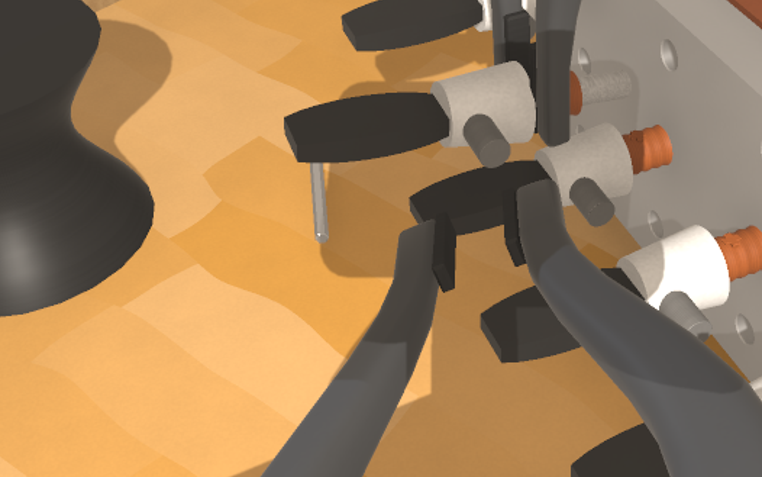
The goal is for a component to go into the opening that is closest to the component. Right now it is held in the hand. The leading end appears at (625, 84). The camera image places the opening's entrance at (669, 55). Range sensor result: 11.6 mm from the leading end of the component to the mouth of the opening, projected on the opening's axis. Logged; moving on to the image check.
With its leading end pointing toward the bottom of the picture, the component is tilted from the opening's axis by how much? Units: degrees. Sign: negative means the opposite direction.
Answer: 5
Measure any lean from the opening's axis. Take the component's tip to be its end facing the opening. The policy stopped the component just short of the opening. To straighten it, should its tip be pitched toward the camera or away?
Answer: Its tip should be pitched toward the camera.
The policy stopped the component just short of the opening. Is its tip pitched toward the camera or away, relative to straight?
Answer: Its tip is pitched away from the camera.
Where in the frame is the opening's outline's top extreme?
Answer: (665, 40)
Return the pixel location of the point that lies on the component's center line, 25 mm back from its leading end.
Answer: (512, 102)
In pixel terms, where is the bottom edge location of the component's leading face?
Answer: (627, 97)
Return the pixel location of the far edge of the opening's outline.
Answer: (662, 57)
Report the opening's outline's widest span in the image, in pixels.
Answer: 31
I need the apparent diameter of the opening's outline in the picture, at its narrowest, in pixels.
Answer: 14
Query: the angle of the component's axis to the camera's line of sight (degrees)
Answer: 63
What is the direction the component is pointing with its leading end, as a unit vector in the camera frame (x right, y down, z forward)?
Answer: [0.92, -0.18, 0.36]
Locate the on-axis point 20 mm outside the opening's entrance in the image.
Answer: (583, 78)
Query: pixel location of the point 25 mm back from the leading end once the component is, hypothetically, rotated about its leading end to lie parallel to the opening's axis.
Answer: (513, 114)
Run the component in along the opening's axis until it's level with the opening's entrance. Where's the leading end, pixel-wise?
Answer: (674, 70)
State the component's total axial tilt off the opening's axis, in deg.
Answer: 6
